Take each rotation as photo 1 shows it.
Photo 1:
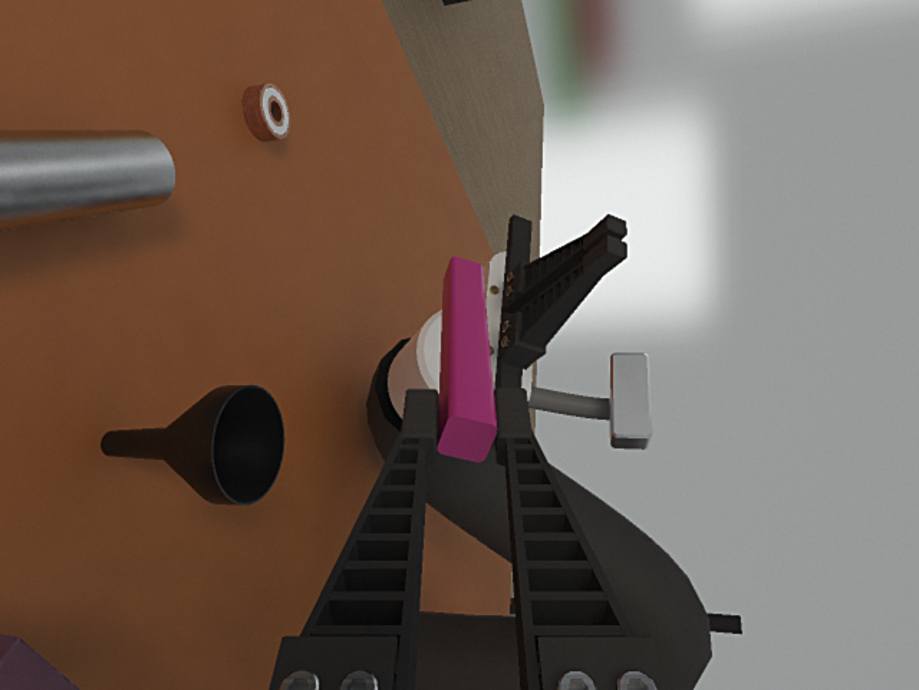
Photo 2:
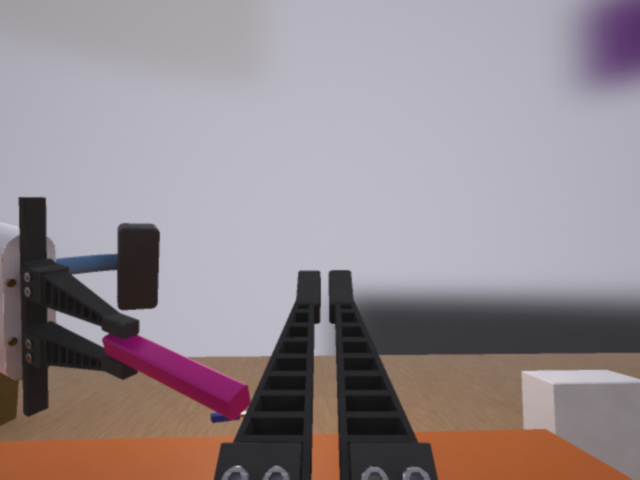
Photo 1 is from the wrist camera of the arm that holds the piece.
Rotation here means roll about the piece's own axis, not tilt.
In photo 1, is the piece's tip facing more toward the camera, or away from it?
Away
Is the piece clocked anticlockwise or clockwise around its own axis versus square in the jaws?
Clockwise
